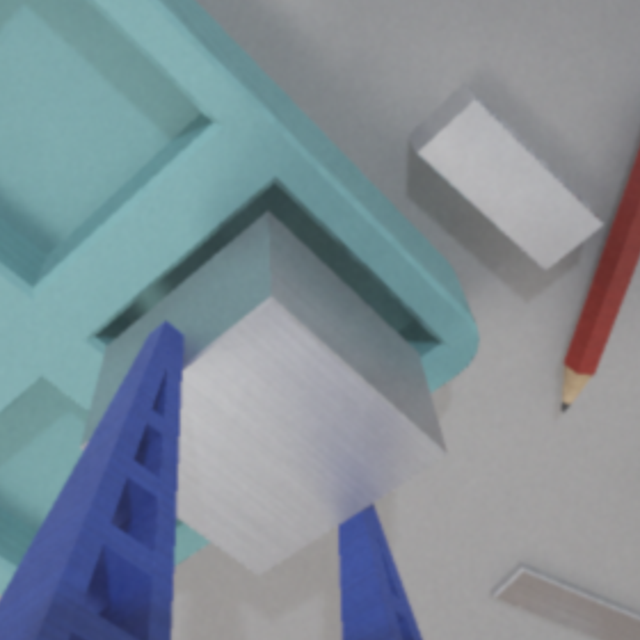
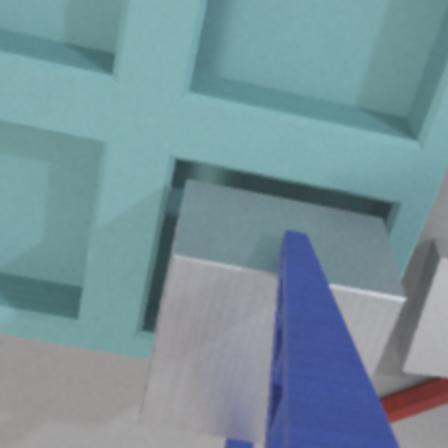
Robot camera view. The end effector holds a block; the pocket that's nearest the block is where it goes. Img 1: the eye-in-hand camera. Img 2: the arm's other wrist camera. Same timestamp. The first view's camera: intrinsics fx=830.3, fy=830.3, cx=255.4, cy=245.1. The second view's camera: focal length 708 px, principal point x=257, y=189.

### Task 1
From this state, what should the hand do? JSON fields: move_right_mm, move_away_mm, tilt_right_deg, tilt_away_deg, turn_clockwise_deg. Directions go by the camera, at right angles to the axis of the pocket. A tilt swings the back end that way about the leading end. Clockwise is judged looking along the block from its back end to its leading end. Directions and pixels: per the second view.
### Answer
{"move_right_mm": -0.5, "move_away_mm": 1.8, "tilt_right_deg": 0, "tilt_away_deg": 0, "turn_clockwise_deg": 0}
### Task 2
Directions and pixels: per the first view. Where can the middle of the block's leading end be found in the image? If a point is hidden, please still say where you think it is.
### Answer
x=262, y=349
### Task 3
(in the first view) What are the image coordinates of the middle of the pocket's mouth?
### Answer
x=268, y=343
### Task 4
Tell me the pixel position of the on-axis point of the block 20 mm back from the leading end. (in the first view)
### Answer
x=263, y=410
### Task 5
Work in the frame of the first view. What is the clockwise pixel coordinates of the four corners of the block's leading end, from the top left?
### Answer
x=109, y=345, x=268, y=212, x=415, y=352, x=258, y=462
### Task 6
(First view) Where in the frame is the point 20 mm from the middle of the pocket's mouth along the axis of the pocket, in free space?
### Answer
x=269, y=402
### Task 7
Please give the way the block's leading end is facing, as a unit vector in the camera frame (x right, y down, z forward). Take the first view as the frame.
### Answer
[0.00, -0.49, 0.87]
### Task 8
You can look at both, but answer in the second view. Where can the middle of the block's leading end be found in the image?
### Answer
x=262, y=277
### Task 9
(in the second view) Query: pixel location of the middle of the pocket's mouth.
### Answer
x=260, y=273
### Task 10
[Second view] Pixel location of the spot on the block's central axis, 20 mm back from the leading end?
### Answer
x=263, y=329
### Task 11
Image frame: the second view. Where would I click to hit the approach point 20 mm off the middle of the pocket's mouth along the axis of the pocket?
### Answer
x=261, y=324
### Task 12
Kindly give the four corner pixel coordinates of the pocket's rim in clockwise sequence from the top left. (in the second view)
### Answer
x=174, y=161, x=394, y=206, x=332, y=368, x=140, y=334
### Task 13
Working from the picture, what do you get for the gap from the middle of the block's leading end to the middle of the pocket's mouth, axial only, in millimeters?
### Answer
3.9 mm
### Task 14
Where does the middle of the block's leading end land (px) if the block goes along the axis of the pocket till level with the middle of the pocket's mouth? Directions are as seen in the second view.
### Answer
x=262, y=268
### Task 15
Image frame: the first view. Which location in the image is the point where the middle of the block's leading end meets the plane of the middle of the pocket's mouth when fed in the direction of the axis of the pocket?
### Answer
x=262, y=338
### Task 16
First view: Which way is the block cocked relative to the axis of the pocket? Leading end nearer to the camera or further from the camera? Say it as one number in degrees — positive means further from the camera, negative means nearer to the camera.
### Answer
0
